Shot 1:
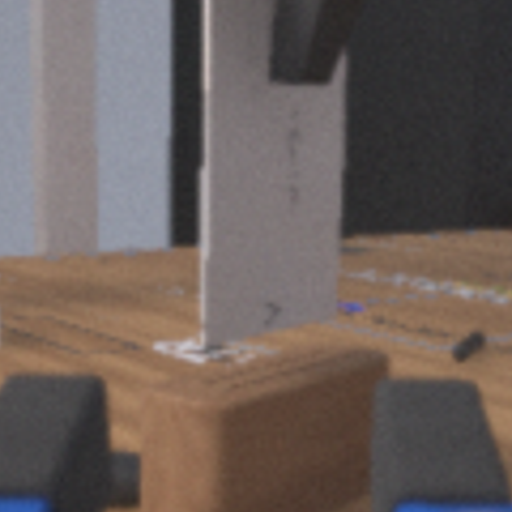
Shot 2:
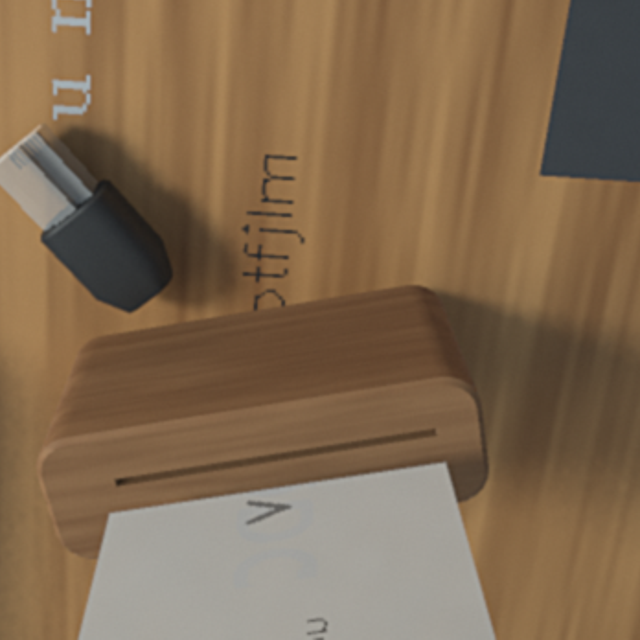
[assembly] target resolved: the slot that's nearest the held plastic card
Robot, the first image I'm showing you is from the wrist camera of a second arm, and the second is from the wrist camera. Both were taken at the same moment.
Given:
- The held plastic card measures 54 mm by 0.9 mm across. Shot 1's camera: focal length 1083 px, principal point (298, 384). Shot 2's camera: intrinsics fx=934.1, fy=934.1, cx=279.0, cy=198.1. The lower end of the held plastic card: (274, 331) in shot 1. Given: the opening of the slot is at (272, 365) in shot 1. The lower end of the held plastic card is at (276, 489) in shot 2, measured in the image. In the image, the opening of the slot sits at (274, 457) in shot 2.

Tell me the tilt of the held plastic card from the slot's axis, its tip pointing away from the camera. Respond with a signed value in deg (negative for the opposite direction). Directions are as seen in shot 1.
0.3
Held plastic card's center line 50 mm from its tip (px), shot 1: (280, 119)
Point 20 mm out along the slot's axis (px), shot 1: (275, 283)
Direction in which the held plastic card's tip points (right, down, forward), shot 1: [-0.03, 0.97, 0.24]
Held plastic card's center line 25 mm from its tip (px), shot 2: (276, 609)
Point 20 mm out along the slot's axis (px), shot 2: (276, 539)
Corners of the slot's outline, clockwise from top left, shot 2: (119, 478), (431, 429), (432, 436), (121, 485)
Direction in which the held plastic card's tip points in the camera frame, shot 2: [-0.01, -0.34, 0.94]
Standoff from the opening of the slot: 0.83 cm
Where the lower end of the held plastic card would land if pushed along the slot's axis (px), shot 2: (275, 458)
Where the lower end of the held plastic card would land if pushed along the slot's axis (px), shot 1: (273, 365)
